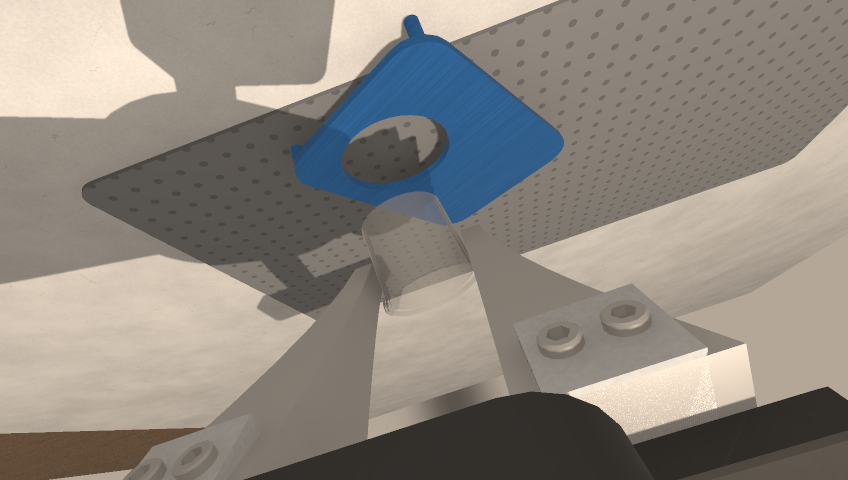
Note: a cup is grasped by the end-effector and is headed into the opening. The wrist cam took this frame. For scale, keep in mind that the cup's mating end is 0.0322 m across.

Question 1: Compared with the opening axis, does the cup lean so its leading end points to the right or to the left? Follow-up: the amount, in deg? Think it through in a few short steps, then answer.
Leading end at (401,218)
30 mm back along its center line: (431,285)
If it were straight, that would be at (422,289)
The difference has a component of 10.2 px to the right
At about 2.81 px/mm, that's 10.2 / 2.81 = 3.6 mm
Its rear end leans asin(3.6 / 30) = 7° that way, so its leading end points to the left
=> left, 7°
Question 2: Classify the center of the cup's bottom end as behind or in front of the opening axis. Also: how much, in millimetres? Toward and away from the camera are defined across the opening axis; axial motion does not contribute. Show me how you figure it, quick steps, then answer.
Leading end at (401,218), opening at (396,156)
Gap along the axis ≈ 27.4 mm
Pushed straight in, it lands at (385,163)
Its miss has a component of 3.8 px away from the viewer
Scale that way ≈ 1.5 px/mm
Offset = 3.8 / 1.5 = 2.5 mm
=> behind, 2.5 mm
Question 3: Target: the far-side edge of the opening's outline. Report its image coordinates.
(405,185)
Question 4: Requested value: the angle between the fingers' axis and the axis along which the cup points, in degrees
47°
